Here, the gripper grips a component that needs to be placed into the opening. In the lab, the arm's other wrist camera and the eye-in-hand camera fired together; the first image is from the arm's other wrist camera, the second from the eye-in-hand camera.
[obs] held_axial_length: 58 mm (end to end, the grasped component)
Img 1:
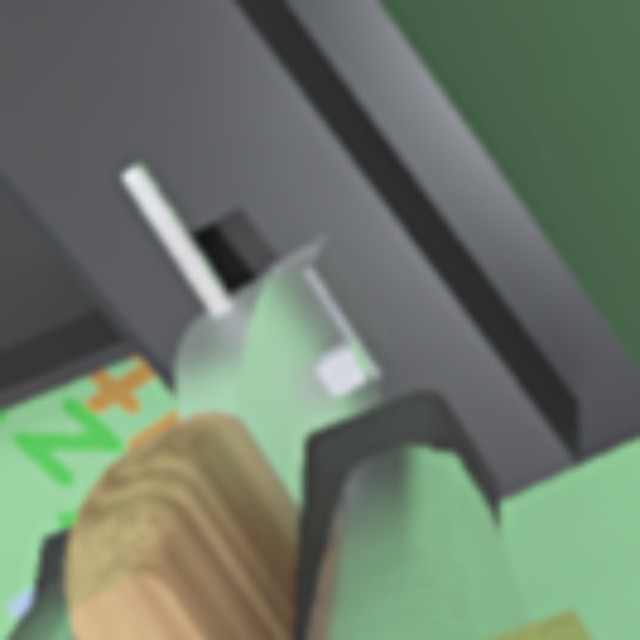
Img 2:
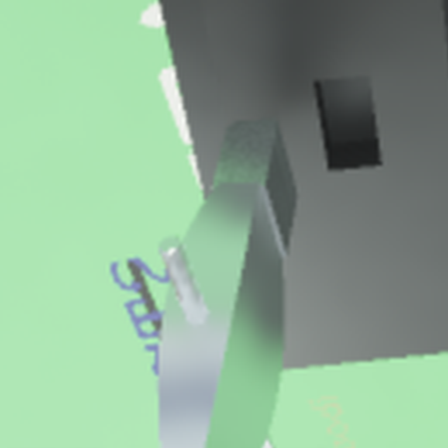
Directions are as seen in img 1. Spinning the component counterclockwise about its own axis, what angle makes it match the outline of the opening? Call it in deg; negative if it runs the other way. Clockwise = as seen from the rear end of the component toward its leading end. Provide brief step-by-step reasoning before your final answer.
Across its leading end, its midline runs from (307,255) to (361,337)
Matched to the opening, that would run from (308,254) to (360,338)
So it's rolled about 1° counterclockwise
=> -1

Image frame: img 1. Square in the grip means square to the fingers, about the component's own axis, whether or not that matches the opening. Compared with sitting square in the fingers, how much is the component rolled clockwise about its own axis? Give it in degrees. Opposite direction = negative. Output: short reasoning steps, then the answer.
Across its leading end, its midline runs from (307,255) to (361,337)
Square in the fingers, that would run from (313,252) to (355,340)
So it's rolled about 7° counterclockwise
=> -7

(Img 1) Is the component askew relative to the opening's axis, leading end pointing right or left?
right

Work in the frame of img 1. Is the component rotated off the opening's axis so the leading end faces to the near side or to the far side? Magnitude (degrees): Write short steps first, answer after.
If it were straight, the component would be seen about 34° from end-on
It's seen about 18° from end-on
Its rear end leans 34 - 18 = 16° to the near side, so its leading end points to the far side
=> 16° to the far side

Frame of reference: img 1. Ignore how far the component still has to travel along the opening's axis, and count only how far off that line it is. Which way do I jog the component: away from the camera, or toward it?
away

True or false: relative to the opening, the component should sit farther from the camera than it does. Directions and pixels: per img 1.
True

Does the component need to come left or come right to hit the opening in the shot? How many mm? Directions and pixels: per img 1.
Left, 6.0 mm

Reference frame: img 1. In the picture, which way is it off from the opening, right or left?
right

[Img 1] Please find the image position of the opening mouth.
(246,270)

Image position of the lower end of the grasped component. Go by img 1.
(334,296)

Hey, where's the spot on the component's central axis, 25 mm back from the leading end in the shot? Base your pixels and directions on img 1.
(277,426)

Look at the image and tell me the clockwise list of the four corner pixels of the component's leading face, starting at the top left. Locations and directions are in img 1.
(285,268), (330,242), (383,324), (338,350)

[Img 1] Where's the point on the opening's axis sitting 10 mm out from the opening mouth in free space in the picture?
(229,356)

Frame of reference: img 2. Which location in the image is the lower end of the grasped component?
(265,149)

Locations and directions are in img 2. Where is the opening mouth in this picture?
(348,124)

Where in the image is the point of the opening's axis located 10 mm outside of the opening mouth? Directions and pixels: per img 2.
(345,174)

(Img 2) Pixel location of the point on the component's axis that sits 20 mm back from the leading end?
(229,326)

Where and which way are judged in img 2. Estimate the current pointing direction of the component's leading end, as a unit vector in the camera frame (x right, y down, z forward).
[0.07, -0.80, 0.59]

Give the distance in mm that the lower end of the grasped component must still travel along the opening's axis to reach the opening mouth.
6.4 mm

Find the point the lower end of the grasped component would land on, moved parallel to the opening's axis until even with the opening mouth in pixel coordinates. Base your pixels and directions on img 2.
(270,118)

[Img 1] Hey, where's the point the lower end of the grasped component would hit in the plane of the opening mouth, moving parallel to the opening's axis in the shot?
(342,242)
